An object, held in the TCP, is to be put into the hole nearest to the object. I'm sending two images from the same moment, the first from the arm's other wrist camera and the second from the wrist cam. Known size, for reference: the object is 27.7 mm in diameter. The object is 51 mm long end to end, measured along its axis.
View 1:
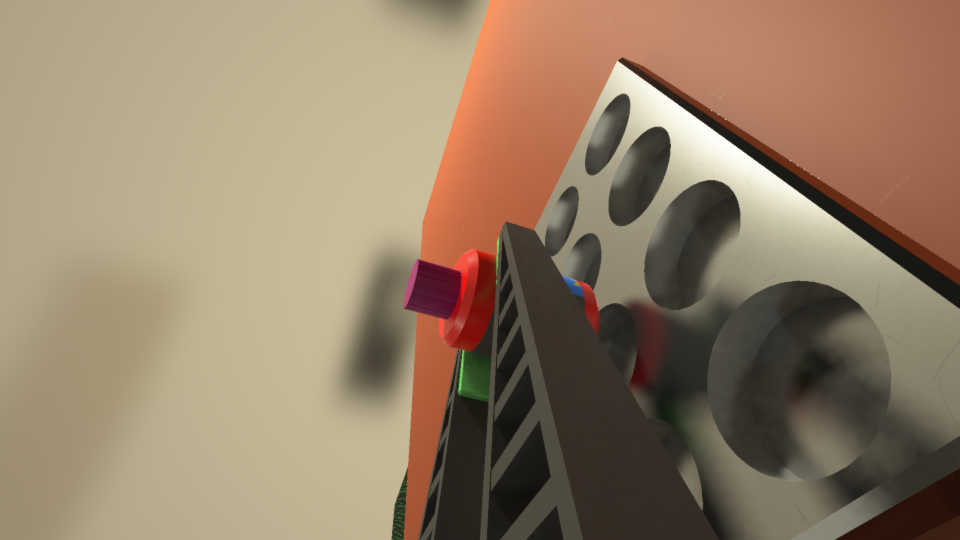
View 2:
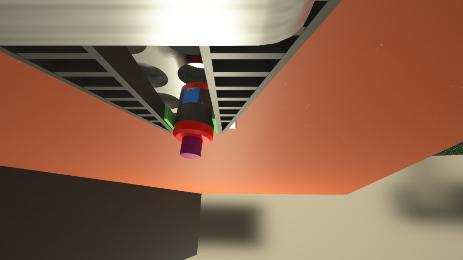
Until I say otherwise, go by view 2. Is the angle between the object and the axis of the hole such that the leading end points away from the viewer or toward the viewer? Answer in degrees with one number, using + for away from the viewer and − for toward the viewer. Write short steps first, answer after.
If it were straight, the object would be seen about 60° from end-on
It's seen about 58° from end-on
Its tail end leans 60 - 58 = 2° toward the viewer, so its leading end points away from the viewer
Final answer: 2
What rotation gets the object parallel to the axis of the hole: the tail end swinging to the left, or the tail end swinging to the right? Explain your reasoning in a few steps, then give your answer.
Leading end at [199, 91]
50 mm back along its center line: [190, 154]
If it were straight, that would be at [194, 155]
The difference has a component of 3.8 px to the left
At about 1.5 px/mm, that's 3.8 / 1.5 = 2.5 mm
Its tail end leans asin(2.5 / 50) = 3° that way, so its leading end points to the right
Final answer: right
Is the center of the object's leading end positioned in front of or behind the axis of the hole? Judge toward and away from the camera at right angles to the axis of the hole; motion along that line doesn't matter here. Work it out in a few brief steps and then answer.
View 2: leading end at [199, 91], hole at [199, 76]
View 1: leading end at [576, 328], hole at [603, 357]
Let g be the gap along the axis, d the offset away from view 2's camera, and s the offset to the right in view 2
s ≈ 1.2 mm
In view 2 it looks 10.8 mm out along the axis: 0.84 g + 0.55 d = 10.8
In view 1 it looks -6.0 mm across the axis (down is positive): -0.79 d + 0.61 s = -6.0
Solving: g = 7.3 mm, d = 8.5 mm
Final answer: behind
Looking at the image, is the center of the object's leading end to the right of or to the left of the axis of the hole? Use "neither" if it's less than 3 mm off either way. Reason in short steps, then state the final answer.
Leading end at [199, 91], hole at [199, 76]
Gap along the axis ≈ 7.3 mm
Pushed straight in, it lands at [200, 83]
Its miss has a component of 1.6 px to the right
Scale that way ≈ 1.35 px/mm
Offset = 1.6 / 1.35 = 1.2 mm
Final answer: neither
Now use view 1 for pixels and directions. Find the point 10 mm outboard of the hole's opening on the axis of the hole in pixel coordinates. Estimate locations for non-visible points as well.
[572, 348]
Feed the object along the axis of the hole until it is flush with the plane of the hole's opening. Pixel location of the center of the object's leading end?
[597, 334]
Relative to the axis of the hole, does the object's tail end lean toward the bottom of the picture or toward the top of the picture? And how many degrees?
0 degrees
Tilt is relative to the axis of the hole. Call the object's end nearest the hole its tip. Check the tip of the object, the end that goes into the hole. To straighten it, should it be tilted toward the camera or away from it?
Toward the camera
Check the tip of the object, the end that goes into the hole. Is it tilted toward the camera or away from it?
Away from it
